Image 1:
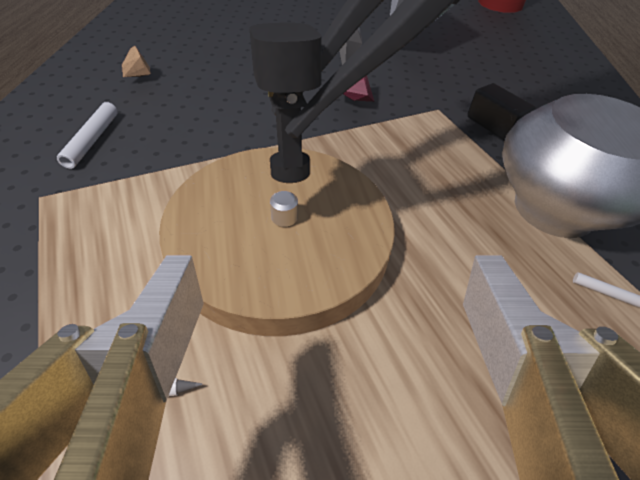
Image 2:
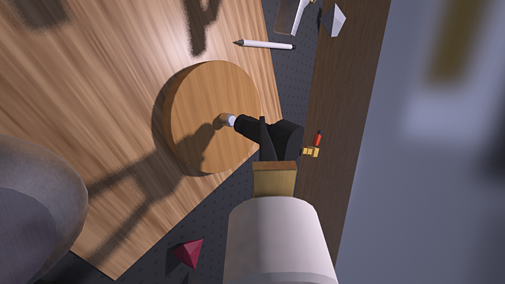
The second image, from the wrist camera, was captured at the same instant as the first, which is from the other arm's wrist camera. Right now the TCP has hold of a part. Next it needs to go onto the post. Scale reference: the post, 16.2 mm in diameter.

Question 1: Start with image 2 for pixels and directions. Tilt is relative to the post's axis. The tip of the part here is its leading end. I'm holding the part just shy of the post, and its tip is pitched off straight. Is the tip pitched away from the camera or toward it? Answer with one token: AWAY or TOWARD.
TOWARD

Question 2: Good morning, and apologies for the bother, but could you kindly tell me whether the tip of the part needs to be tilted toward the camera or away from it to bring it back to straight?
Away

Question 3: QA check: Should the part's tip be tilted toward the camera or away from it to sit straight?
The tip should be tilted 5° away from the camera.

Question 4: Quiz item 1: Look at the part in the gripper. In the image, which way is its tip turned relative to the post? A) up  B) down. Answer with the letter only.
A

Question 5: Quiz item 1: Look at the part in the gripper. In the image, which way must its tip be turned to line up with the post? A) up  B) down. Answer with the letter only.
B

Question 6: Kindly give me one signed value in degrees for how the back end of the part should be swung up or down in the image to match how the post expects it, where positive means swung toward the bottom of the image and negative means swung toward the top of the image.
-11°

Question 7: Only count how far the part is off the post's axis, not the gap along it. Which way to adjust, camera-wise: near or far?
Far.
